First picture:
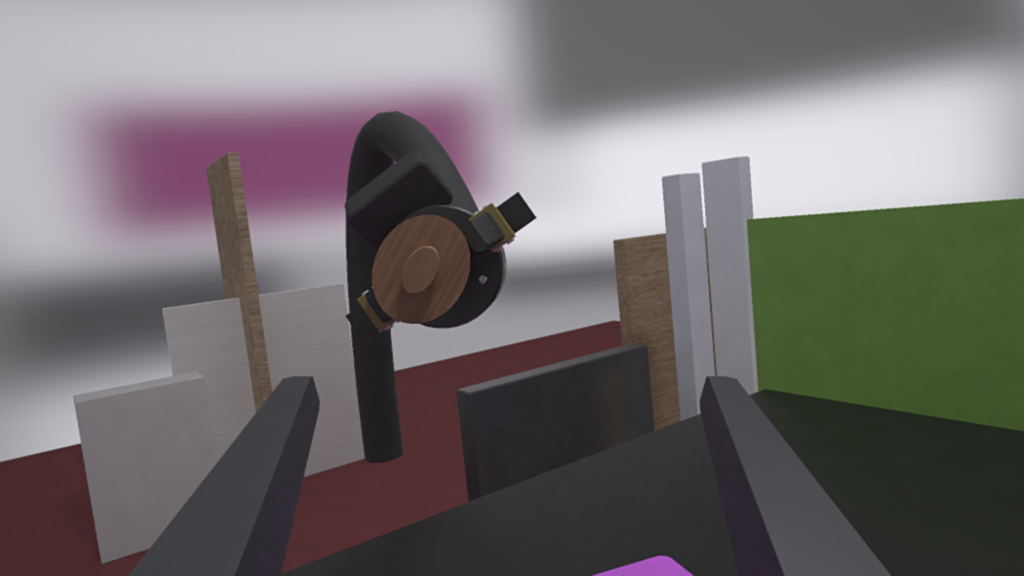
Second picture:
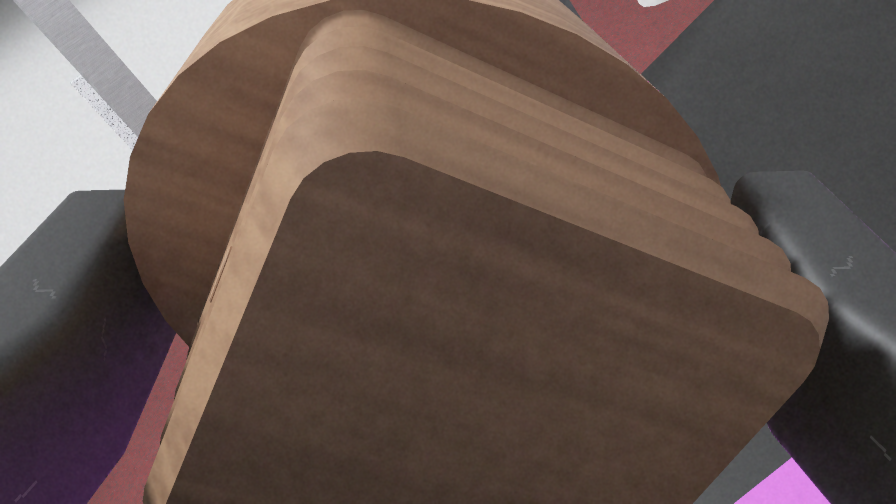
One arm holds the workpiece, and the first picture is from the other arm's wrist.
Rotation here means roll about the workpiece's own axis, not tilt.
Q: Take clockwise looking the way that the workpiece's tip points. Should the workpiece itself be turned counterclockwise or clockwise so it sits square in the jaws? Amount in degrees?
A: 27° counterclockwise
